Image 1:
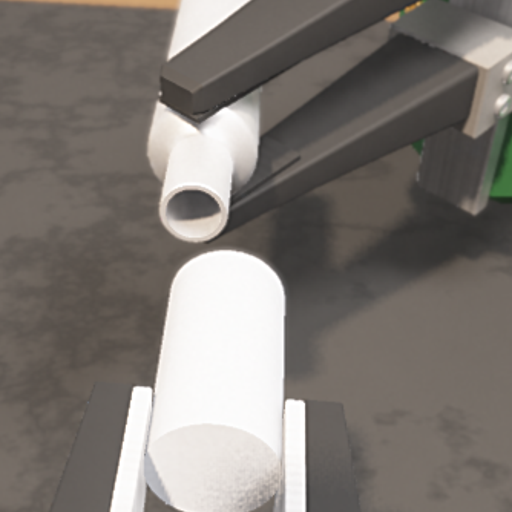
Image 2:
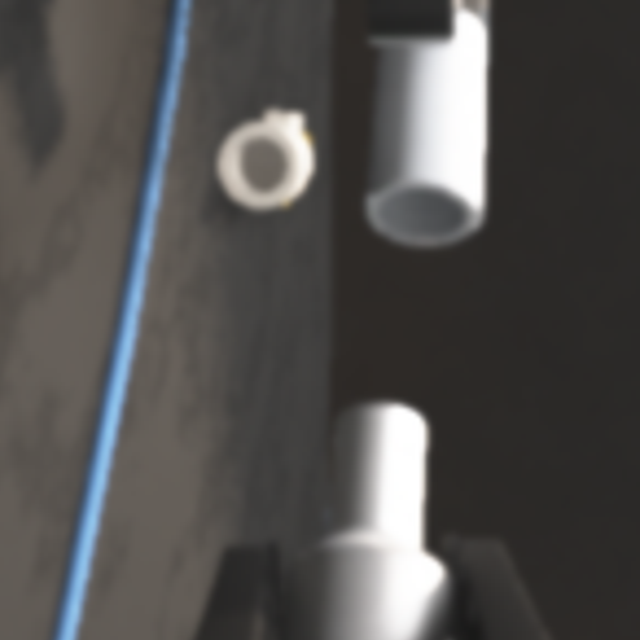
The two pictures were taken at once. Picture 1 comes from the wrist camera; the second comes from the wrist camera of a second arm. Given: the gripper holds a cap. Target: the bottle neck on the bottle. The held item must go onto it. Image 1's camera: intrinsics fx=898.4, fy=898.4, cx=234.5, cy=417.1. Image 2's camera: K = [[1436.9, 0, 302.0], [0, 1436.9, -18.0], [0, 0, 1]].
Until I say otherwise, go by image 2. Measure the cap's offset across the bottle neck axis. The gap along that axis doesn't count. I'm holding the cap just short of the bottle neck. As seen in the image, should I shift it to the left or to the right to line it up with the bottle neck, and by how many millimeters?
To the left, 3.8 mm
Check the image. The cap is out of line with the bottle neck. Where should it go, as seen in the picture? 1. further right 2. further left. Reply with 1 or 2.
2
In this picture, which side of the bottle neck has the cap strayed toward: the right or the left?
It has strayed toward the right.
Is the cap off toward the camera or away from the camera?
toward the camera
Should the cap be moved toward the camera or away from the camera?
away from the camera
